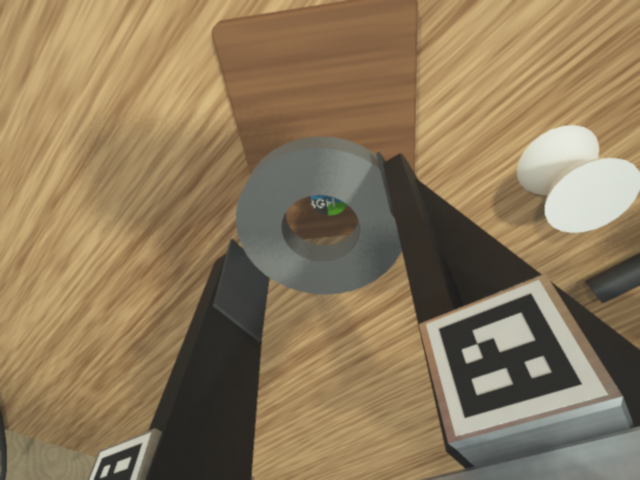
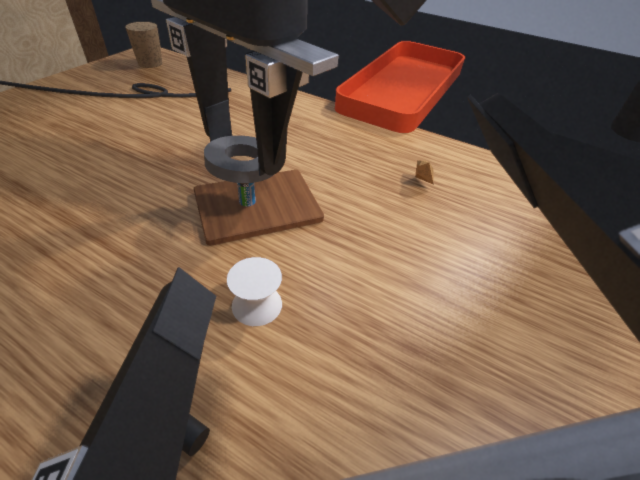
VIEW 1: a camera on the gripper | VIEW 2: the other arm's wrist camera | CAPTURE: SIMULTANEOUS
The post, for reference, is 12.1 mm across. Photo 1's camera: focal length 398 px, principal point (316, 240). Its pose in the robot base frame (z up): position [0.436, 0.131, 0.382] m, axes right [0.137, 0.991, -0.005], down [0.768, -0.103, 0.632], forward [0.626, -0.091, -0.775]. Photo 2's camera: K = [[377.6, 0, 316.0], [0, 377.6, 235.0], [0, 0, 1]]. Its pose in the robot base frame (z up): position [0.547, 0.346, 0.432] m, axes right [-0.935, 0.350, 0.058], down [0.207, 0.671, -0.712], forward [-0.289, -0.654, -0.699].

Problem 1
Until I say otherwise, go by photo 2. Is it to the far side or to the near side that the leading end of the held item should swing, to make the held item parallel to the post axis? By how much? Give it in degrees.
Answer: Far side, 4°
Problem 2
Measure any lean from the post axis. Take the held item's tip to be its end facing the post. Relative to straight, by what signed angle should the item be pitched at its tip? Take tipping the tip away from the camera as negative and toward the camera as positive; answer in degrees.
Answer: -4°
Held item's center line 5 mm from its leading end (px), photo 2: (242, 157)
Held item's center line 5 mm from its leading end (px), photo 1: (321, 222)
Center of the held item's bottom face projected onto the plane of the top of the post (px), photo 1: (322, 202)
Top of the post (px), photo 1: (329, 200)
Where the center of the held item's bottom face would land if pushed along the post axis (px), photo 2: (243, 171)
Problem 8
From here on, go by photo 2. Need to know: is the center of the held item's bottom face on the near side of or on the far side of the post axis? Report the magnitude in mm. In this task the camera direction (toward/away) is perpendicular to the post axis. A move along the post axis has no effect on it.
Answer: Far side, 2 mm
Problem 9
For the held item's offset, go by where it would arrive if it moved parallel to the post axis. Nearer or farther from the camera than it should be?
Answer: farther
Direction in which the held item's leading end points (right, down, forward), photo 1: [0.07, -0.56, 0.82]
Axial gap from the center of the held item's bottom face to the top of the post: 7 mm
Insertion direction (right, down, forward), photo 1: [0.01, -0.63, 0.77]
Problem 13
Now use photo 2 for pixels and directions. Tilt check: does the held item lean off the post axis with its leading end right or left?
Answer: Left
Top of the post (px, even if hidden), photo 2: (244, 173)
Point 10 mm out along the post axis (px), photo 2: (243, 161)
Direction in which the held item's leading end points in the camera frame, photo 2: [-0.13, 0.76, 0.63]
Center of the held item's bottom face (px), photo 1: (322, 214)
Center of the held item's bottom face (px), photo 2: (242, 163)
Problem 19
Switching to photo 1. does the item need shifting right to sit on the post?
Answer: yes
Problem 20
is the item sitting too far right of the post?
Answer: no
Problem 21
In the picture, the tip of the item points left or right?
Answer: right
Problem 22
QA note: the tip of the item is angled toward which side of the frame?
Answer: Right
